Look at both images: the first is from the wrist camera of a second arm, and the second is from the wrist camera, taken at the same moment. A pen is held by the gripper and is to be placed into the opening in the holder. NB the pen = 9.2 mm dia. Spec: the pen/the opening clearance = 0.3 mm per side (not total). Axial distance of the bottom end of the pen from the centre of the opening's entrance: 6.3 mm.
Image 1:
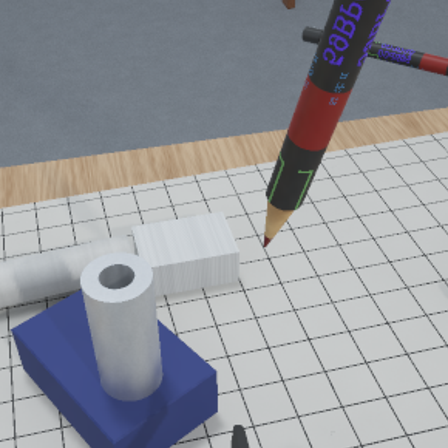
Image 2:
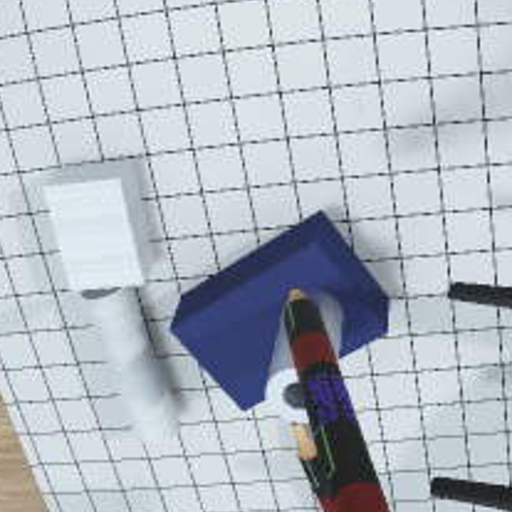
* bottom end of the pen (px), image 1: x=265, y=245
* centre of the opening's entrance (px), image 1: x=116, y=276
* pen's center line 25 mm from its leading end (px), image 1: x=291, y=179
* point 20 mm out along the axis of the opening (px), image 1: x=107, y=217
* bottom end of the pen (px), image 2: x=293, y=286
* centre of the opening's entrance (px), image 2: x=299, y=396
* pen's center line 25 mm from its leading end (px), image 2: x=304, y=325
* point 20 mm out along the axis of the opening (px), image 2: x=292, y=440
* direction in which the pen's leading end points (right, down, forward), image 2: [-0.28, -0.41, 0.87]
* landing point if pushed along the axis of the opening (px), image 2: x=296, y=274
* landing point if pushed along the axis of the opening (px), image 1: x=264, y=263

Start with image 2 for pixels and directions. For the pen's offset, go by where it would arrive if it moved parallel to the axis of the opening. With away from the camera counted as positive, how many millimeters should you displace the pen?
39 mm

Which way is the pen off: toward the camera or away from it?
Toward the camera, 39 mm.

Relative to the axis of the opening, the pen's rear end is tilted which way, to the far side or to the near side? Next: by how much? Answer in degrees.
near side, 12°

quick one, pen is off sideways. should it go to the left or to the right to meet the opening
to the right

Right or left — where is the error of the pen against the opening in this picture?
Left

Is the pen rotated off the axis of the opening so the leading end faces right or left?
left

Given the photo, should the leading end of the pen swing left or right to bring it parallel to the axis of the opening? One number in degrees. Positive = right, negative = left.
11

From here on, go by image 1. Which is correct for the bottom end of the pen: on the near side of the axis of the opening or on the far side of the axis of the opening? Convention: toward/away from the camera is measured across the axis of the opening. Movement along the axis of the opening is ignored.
far side

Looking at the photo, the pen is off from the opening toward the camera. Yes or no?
No
